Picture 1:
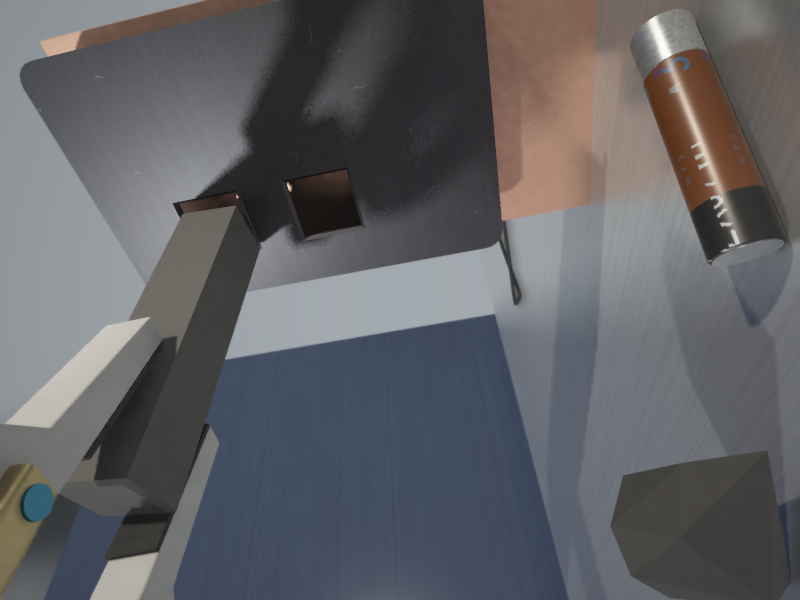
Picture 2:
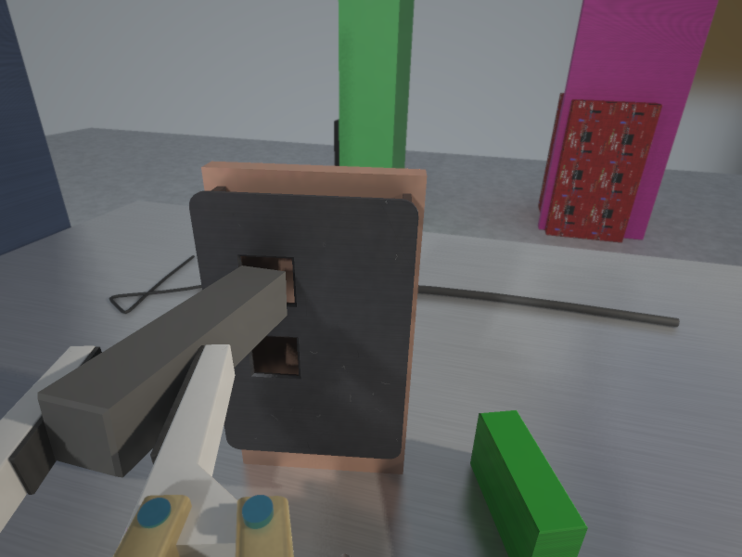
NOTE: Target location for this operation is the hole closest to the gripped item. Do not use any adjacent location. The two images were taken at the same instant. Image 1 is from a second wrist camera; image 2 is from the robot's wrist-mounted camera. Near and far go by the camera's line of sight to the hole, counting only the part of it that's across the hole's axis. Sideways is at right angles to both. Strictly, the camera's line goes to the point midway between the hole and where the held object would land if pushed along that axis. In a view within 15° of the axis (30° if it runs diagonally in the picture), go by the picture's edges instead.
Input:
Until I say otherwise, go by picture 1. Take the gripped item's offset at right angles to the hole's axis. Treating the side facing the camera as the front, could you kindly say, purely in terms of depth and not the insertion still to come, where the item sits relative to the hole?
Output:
In front of it
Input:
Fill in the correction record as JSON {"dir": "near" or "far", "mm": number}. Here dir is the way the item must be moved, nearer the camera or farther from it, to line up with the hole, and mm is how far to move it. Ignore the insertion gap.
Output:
{"dir": "far", "mm": 1.3}
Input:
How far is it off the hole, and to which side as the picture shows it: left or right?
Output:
1.5 mm to the right
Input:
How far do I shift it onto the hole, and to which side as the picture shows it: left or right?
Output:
1.5 mm to the left
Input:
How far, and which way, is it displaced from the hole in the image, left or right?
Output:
1.5 mm right
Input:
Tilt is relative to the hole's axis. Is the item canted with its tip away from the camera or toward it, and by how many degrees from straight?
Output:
Tip toward the camera, 12°
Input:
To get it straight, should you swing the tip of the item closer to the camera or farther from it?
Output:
farther
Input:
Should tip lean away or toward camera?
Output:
away
